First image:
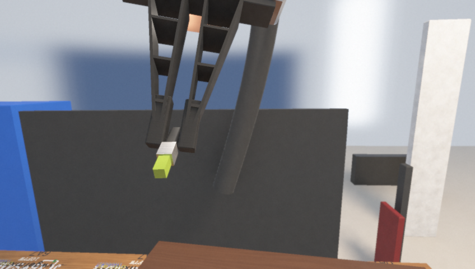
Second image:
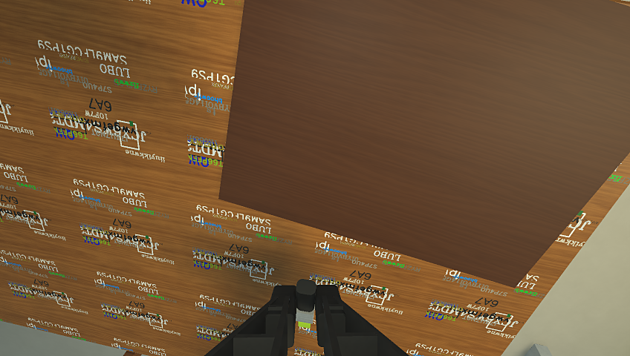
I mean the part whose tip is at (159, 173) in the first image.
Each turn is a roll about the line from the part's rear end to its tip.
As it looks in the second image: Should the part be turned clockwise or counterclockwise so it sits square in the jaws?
counterclockwise
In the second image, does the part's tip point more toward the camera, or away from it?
away
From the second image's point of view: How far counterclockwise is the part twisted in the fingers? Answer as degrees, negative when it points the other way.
-10
